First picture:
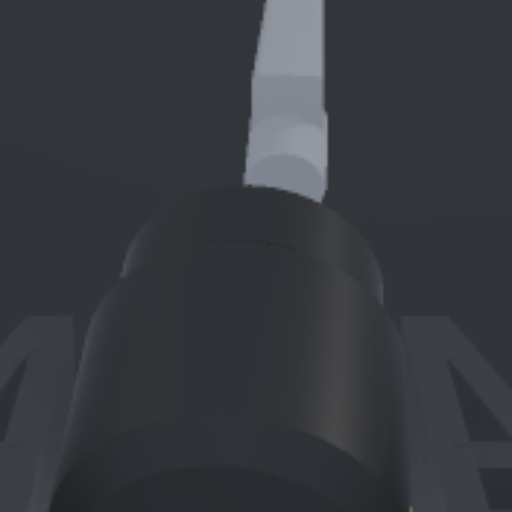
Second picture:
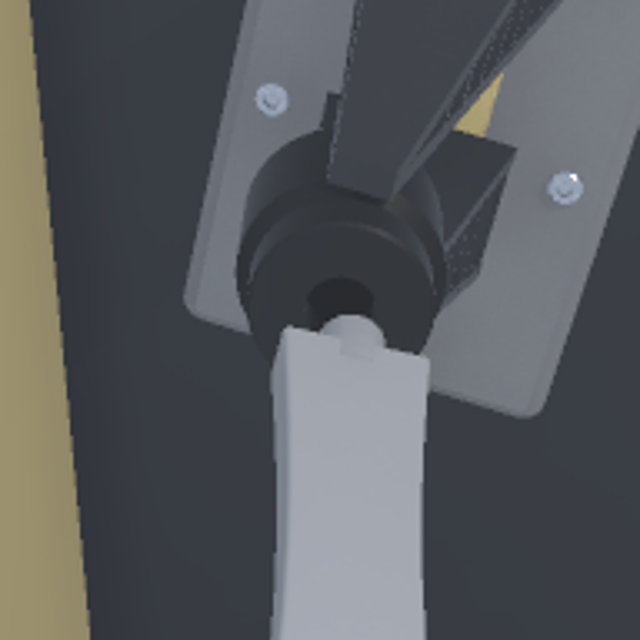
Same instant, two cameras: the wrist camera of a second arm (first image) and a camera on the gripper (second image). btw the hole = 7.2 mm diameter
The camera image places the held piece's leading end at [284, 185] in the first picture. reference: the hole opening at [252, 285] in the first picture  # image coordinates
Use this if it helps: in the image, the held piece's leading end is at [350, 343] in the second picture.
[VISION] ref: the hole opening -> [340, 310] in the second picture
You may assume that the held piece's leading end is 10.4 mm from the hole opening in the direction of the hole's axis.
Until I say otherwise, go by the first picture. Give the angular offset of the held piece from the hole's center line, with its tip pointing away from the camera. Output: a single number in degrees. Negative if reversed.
0
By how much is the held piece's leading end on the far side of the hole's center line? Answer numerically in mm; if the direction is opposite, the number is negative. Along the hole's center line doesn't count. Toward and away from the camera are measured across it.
-1
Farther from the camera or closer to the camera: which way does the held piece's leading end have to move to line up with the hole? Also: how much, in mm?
Farther, 1 mm
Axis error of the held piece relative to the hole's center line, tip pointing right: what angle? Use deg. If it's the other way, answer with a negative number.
0
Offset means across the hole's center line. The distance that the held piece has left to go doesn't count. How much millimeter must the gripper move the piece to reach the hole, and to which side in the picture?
2 mm to the left
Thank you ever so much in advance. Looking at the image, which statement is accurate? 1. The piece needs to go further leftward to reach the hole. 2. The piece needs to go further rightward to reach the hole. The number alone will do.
1
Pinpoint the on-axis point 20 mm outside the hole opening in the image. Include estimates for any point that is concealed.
[268, 116]
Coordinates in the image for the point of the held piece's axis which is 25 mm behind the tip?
[297, 10]
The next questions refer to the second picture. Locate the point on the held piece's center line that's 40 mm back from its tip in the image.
[348, 596]
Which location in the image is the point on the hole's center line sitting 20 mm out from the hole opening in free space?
[338, 410]
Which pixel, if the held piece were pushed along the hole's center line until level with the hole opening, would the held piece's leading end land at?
[351, 295]
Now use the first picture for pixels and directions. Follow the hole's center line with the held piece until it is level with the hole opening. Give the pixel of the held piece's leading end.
[278, 280]
